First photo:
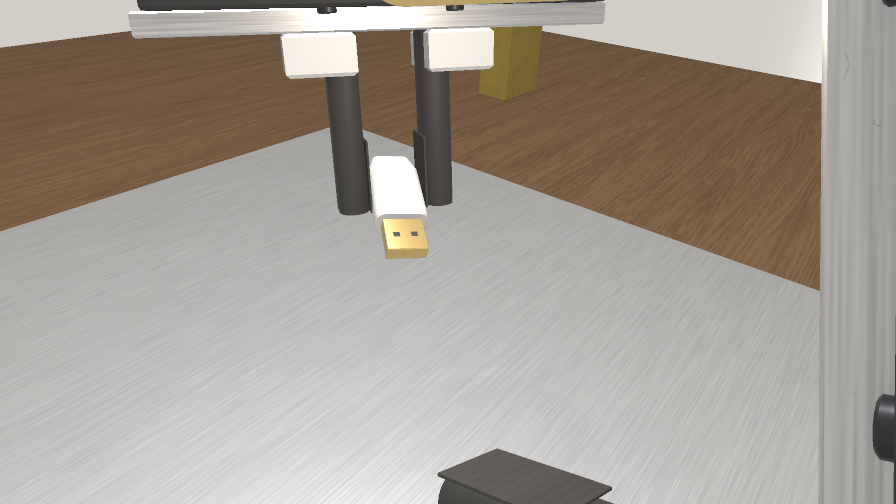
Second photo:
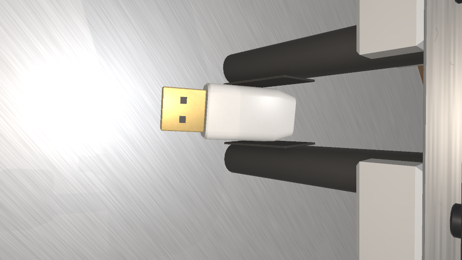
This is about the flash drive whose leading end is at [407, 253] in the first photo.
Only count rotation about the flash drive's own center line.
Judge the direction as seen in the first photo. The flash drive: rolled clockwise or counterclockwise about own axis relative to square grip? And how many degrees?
Clockwise, 5°
